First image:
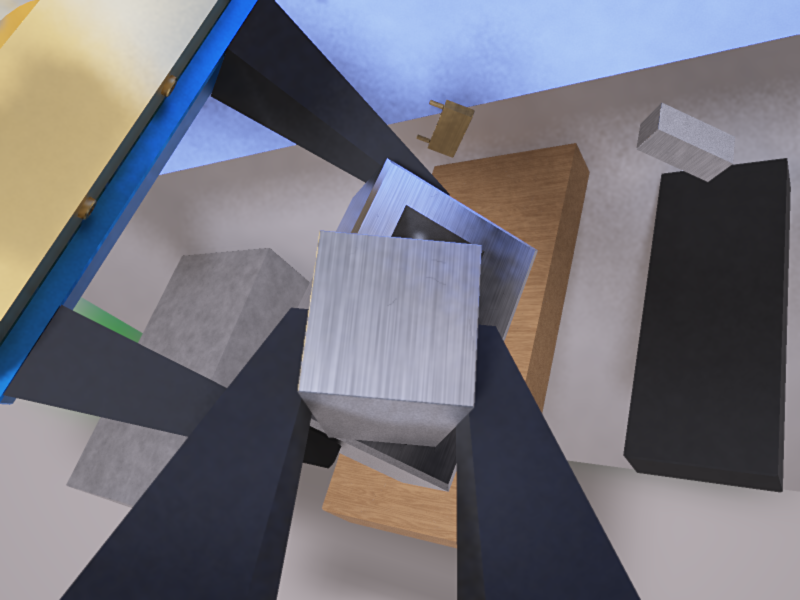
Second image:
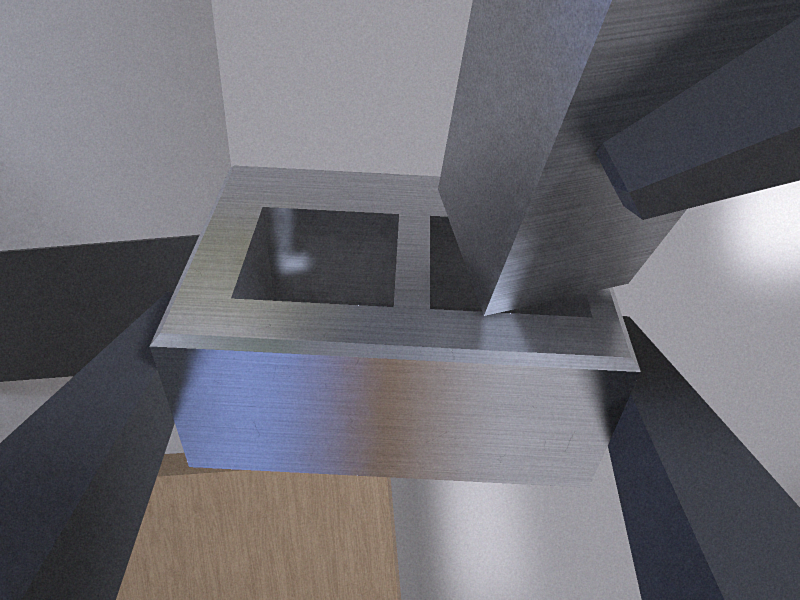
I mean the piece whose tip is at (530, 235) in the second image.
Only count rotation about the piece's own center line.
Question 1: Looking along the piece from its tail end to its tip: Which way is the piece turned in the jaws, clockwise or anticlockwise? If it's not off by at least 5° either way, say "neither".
neither
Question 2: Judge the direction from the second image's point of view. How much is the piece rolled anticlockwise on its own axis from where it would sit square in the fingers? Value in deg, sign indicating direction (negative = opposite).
0
